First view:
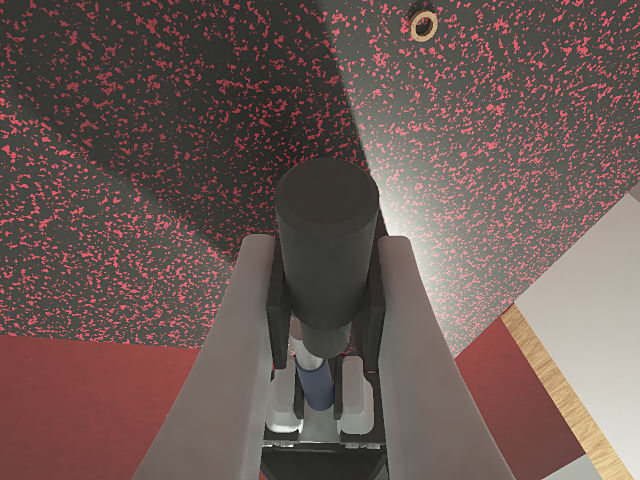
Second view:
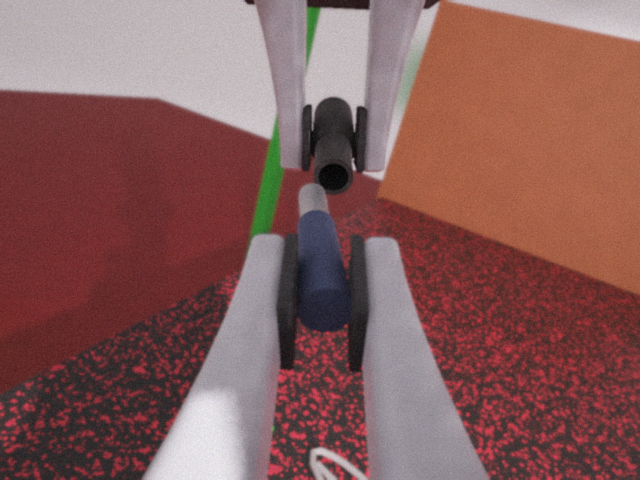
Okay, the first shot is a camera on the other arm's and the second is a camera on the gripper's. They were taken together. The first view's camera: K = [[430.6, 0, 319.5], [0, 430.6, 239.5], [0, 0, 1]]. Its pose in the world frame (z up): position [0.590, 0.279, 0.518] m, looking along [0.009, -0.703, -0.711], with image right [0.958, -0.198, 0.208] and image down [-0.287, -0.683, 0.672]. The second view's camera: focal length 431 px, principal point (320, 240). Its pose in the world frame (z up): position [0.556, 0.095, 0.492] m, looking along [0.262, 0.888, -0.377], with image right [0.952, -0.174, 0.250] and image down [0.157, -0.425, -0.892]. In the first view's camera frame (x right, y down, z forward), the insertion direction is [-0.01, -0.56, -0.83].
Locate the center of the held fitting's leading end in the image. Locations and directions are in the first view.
(302, 327)
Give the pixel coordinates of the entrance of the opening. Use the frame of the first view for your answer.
(325, 335)
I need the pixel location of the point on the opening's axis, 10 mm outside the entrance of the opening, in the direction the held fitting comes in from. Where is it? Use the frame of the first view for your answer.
(325, 351)
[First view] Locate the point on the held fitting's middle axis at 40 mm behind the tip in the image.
(319, 389)
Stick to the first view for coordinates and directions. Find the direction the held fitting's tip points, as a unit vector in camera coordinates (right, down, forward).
[-0.09, -0.62, -0.78]
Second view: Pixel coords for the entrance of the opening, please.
(333, 177)
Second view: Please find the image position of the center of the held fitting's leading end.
(312, 195)
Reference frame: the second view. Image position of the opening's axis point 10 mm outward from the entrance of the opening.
(333, 196)
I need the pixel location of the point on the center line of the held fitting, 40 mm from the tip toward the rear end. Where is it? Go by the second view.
(323, 291)
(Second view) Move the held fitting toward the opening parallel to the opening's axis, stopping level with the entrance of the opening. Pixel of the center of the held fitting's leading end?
(312, 188)
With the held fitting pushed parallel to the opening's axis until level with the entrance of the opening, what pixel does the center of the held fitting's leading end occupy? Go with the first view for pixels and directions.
(301, 320)
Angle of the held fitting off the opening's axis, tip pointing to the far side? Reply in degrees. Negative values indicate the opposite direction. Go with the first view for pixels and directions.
5
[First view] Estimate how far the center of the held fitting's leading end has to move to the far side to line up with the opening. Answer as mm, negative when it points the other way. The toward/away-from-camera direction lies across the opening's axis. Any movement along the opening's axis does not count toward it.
-4
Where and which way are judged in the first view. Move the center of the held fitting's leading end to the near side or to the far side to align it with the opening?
Near side
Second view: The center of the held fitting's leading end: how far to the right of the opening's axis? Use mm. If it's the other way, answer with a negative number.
-5
